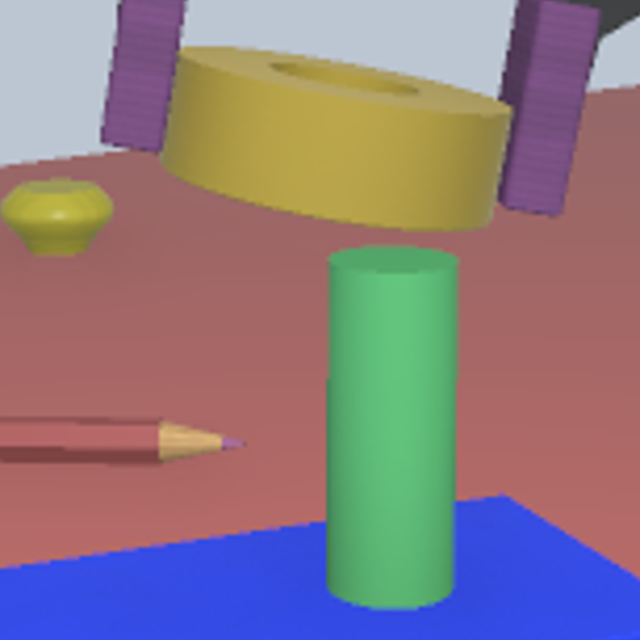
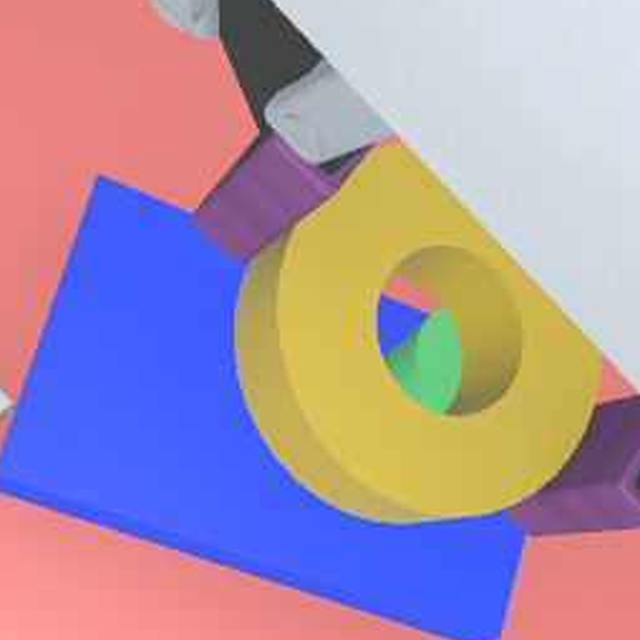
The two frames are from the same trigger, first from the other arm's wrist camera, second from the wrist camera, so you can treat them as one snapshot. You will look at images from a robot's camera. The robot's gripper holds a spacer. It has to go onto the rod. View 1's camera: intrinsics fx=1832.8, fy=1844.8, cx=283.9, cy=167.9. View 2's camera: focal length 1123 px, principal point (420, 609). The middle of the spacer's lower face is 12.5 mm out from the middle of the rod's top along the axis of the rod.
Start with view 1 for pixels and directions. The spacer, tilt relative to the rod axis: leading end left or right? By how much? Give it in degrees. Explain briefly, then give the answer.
Leading end at (325, 189)
10 mm back along its center line: (338, 116)
If it were straight, that would be at (325, 115)
The difference has a component of 12.7 px right
At about 7.52 px/mm, that's 12.7 / 7.52 = 1.7 mm
Its back end leans asin(1.7 / 10) = 10° that way, so its leading end points left
=> 10 deg left

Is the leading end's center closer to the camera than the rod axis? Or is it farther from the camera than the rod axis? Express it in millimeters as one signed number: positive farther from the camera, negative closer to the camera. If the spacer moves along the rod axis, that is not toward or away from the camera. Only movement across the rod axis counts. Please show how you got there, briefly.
View 1: leading end at (325, 189), rod at (393, 259)
View 2: leading end at (395, 354), rod at (474, 360)
Let g be the gap along the axis, d the offset away from view 1's camera, and s the offset to the right in view 1
s ≈ -9.5 mm
In view 1 it looks 9.1 mm out along the axis: 0.98 g + 0.21 d = 9.1
In view 2 it looks -7.9 mm out along the axis: 0.5 g + 0.86 d + 0.14 s = -7.9
Solving: g = 12.5 mm, d = -14.9 mm
=> -14.9

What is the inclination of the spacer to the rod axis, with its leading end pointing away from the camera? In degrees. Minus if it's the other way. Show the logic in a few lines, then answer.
If it were straight, the spacer would be seen about 80° from end-on
It's seen about 81° from end-on
Its back end leans 81 - 80 = 1° farther from the camera, so its leading end points closer to the camera
=> -1

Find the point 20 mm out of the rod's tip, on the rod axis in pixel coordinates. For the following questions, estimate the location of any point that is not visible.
(394, 119)

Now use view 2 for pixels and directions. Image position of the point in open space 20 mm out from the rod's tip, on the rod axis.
(535, 314)

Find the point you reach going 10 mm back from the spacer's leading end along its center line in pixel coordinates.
(432, 339)

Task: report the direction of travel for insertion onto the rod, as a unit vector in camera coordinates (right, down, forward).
[-0.36, 0.10, 0.93]

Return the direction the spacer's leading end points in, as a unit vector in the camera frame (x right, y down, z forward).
[-0.47, -0.01, 0.88]

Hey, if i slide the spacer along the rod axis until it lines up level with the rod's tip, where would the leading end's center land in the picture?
(366, 381)

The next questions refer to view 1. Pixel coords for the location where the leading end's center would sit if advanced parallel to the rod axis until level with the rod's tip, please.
(324, 281)

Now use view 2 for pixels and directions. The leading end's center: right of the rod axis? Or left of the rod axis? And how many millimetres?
16.9 mm left

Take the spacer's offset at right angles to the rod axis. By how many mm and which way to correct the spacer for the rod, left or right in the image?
16.9 mm right
